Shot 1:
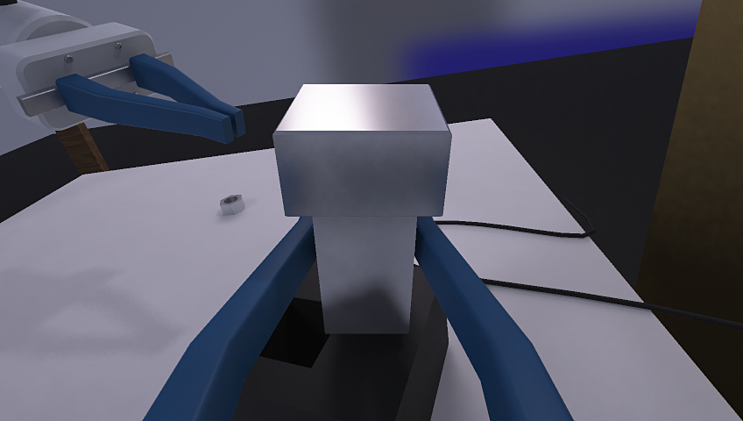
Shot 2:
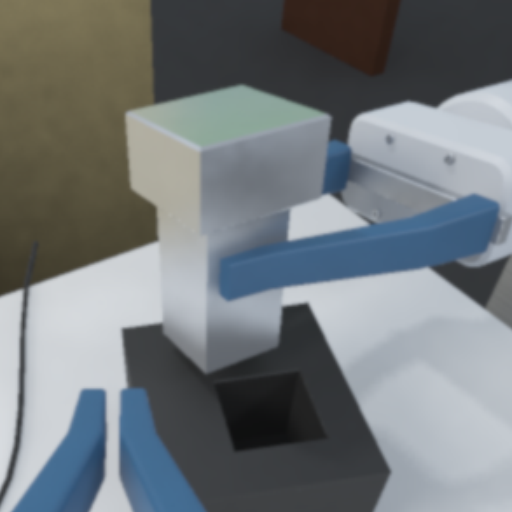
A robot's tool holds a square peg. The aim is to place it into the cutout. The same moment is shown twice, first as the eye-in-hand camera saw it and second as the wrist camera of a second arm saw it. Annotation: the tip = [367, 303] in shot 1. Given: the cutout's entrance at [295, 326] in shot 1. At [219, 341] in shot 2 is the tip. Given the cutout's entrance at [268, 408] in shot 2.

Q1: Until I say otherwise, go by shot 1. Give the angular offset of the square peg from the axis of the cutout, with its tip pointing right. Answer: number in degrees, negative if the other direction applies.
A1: -7

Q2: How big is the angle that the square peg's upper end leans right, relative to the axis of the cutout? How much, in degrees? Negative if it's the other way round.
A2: +7

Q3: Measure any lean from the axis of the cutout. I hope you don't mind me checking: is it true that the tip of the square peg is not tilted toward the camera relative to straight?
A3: Yes

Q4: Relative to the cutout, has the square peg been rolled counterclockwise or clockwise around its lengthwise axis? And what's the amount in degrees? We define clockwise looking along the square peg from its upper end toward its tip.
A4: counterclockwise, 20°

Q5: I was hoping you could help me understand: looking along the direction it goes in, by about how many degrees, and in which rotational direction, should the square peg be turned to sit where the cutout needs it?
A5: 20° clockwise

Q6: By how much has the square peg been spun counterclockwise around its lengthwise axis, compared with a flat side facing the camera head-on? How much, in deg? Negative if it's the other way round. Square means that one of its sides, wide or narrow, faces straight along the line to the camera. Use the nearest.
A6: -2

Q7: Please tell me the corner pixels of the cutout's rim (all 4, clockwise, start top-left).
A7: [284, 295], [346, 304], [310, 367], [241, 350]

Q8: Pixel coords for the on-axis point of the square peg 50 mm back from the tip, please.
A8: [366, 220]

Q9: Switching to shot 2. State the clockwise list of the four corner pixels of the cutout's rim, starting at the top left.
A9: [214, 382], [299, 369], [328, 437], [234, 451]

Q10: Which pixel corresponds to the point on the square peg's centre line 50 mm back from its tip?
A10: [221, 241]

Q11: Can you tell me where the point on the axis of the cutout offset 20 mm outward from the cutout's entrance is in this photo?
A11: [273, 377]

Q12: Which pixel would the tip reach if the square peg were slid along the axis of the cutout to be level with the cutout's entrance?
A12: [218, 355]

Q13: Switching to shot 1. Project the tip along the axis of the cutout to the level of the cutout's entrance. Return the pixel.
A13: [370, 317]
